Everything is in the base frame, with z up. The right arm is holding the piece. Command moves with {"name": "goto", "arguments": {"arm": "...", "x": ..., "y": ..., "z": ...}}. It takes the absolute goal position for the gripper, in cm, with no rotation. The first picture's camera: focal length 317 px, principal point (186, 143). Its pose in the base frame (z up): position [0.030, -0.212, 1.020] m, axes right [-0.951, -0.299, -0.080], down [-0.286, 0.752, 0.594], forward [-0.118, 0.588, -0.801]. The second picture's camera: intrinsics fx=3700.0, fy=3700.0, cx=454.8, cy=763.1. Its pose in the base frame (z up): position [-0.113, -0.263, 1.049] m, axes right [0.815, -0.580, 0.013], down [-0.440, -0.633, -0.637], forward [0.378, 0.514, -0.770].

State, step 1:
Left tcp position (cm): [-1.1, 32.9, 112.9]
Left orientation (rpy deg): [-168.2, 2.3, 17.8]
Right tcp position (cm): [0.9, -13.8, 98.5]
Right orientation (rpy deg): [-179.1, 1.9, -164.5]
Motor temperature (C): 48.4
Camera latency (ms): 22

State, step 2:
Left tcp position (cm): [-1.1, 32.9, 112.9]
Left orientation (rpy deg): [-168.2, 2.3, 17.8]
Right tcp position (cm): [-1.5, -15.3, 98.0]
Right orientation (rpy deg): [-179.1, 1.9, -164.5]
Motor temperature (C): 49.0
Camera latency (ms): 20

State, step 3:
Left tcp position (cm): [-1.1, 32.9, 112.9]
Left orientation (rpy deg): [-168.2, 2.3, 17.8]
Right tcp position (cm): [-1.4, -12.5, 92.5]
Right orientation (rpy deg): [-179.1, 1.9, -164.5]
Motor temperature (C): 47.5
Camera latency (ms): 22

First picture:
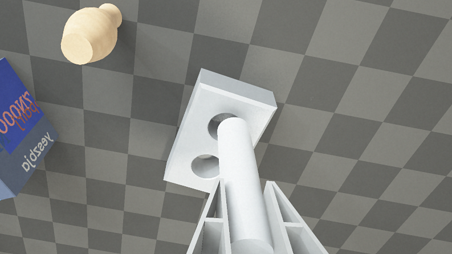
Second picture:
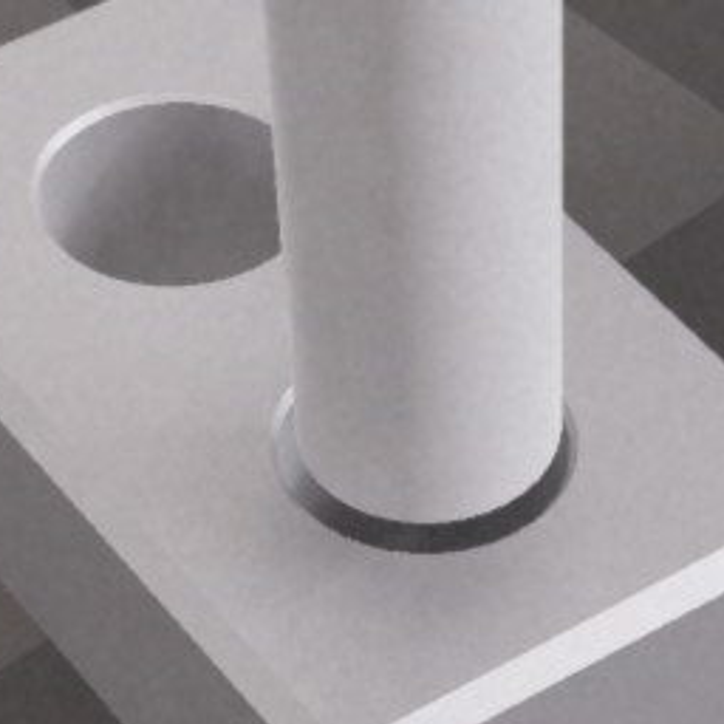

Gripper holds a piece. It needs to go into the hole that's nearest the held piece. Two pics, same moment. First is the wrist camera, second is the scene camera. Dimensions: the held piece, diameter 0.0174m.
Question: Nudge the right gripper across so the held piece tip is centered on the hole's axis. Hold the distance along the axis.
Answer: {"name": "goto", "arguments": {"arm": "right", "x": -1.1, "y": -12.1, "z": 92.5}}
